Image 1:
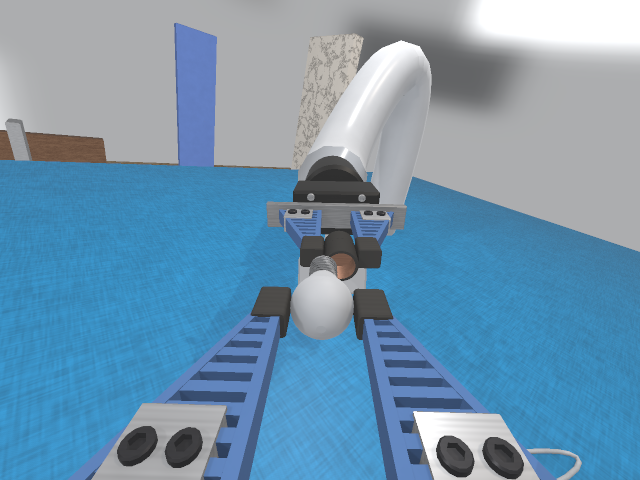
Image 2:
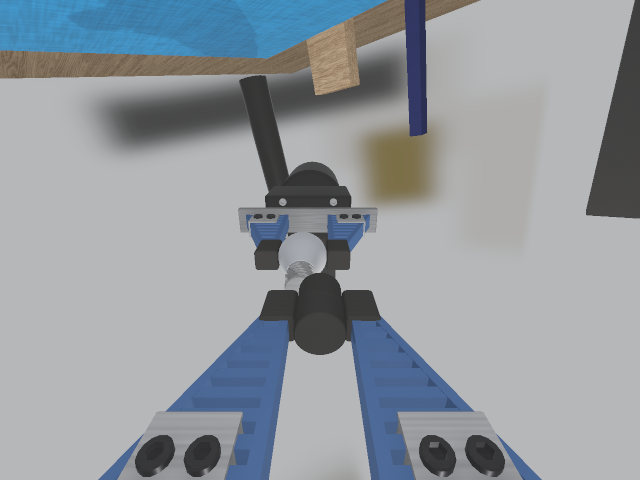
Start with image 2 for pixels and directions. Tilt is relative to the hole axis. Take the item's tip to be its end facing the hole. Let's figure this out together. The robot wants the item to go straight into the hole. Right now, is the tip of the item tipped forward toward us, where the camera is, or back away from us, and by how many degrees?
Back away from us, 4.1 degrees.
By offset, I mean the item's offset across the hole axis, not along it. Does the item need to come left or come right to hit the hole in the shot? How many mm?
Right, 7.7 mm
